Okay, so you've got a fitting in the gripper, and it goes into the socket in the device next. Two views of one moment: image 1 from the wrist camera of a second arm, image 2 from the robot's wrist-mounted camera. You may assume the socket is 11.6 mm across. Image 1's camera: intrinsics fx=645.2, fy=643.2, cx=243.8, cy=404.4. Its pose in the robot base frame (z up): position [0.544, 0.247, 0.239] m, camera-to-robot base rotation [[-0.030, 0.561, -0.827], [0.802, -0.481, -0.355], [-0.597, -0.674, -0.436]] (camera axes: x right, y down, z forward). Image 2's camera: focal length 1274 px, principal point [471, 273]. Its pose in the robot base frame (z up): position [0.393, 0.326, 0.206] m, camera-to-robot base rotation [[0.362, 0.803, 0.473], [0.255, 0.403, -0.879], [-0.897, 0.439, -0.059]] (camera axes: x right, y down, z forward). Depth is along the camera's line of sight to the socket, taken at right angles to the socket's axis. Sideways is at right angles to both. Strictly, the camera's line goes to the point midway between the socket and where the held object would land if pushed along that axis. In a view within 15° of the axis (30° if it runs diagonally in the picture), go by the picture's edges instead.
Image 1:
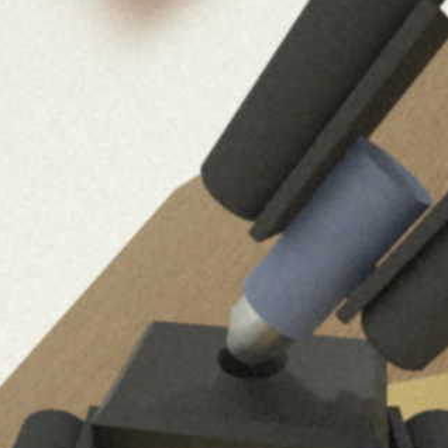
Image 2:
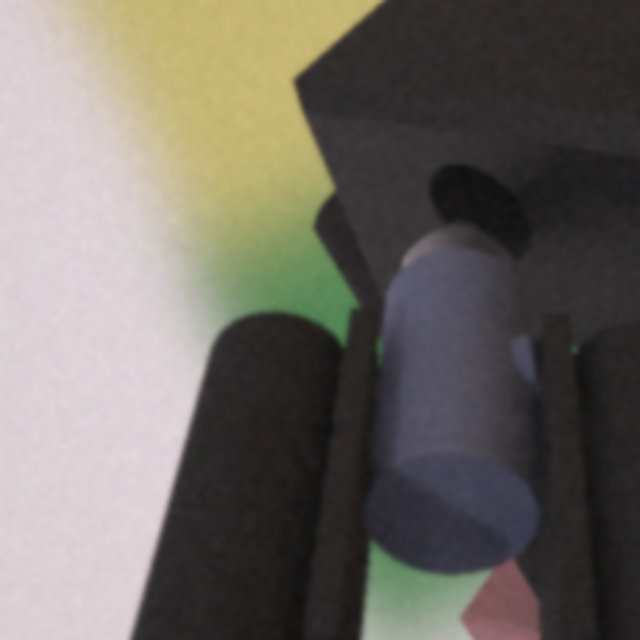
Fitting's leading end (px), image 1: [242, 350]
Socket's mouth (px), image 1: [251, 358]
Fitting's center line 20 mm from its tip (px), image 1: [318, 260]
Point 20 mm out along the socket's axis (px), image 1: [252, 247]
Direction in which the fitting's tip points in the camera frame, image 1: [-0.57, 0.62, 0.54]
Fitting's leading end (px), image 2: [459, 246]
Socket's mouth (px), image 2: [479, 213]
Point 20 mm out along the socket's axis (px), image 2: [359, 347]
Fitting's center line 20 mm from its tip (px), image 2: [455, 377]
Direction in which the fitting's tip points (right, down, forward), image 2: [0.01, -0.59, 0.81]
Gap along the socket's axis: 0.0029 m
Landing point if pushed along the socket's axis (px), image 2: [475, 229]
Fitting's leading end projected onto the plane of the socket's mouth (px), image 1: [242, 365]
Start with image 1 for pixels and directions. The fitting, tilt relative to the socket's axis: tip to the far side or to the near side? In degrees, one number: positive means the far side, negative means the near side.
+4
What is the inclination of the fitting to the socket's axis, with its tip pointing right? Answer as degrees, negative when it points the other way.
-35
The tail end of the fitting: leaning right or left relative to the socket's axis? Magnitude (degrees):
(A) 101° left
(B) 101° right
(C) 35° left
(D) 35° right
D
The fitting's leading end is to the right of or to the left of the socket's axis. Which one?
Left
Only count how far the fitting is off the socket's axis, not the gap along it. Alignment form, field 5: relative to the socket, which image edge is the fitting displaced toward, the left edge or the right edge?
Left edge
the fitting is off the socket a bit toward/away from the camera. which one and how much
toward, 2.0 mm
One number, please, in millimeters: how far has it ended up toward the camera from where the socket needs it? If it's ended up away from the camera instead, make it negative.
+2.0 mm
